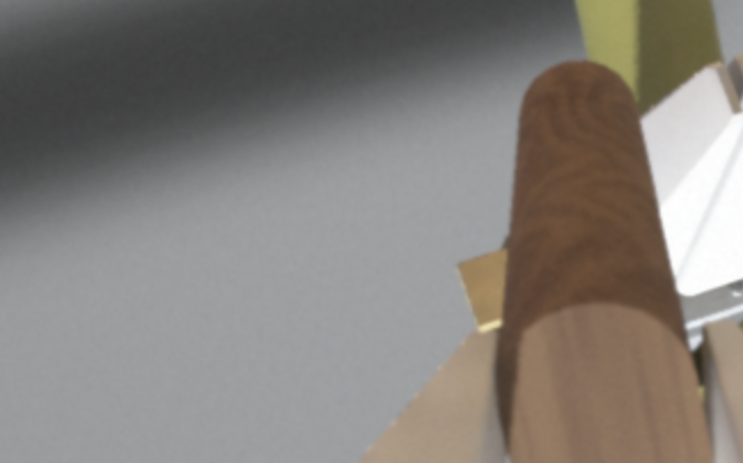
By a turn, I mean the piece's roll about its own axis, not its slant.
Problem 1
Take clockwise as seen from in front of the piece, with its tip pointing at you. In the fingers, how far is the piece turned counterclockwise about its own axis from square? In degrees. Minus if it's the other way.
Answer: -9
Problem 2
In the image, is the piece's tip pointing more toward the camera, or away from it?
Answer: Away
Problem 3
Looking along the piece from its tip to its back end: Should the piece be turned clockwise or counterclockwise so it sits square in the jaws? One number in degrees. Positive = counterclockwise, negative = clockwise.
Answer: 9
